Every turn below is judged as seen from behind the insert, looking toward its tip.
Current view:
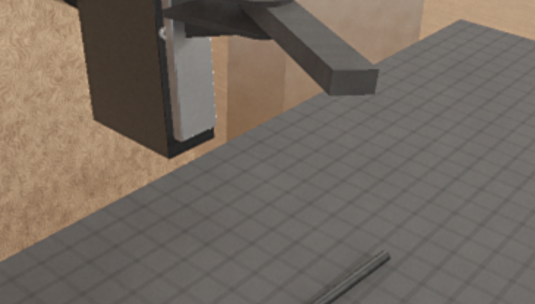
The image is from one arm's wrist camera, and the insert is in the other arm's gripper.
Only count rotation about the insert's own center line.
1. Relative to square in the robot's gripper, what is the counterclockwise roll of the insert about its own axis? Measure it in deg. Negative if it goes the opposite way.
9
